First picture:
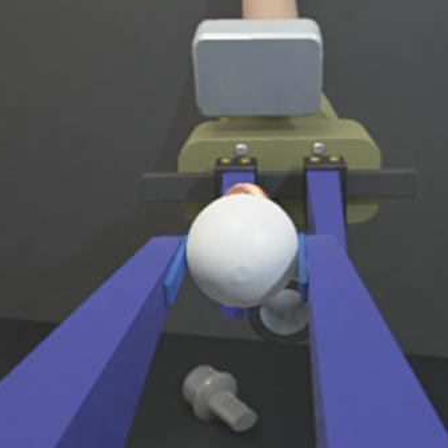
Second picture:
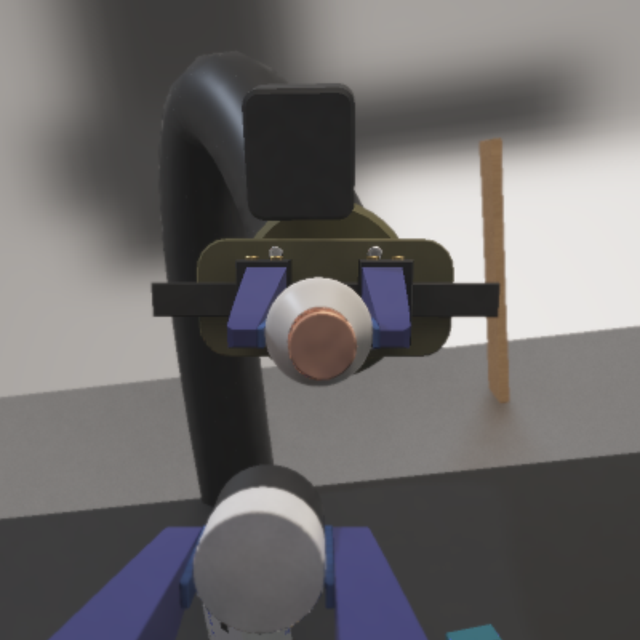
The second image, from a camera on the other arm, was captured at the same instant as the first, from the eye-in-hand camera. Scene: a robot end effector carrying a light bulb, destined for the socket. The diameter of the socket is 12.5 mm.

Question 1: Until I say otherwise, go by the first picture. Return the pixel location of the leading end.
(245, 207)
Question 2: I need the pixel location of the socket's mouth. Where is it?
(285, 312)
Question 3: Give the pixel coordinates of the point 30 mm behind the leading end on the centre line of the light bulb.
(242, 259)
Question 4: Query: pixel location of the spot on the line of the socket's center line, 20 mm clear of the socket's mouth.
(287, 355)
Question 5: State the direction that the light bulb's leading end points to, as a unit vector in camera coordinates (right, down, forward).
[-0.06, -0.27, 0.96]
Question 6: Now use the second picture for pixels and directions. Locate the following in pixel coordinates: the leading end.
(322, 346)
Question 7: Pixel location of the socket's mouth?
(269, 516)
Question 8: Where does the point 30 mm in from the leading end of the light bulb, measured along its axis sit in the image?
(318, 330)
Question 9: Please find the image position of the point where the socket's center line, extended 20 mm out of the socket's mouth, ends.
(276, 482)
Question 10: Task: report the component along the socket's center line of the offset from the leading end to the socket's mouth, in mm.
3.1 mm
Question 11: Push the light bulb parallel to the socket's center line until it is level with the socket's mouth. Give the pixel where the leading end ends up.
(322, 348)
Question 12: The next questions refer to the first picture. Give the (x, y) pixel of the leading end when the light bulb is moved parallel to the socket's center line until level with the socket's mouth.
(245, 202)
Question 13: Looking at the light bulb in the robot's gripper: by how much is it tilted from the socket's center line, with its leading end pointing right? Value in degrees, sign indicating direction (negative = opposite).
-1.6
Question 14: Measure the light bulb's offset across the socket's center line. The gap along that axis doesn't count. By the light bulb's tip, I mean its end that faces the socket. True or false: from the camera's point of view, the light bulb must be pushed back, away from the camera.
True
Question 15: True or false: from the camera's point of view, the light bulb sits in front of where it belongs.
True
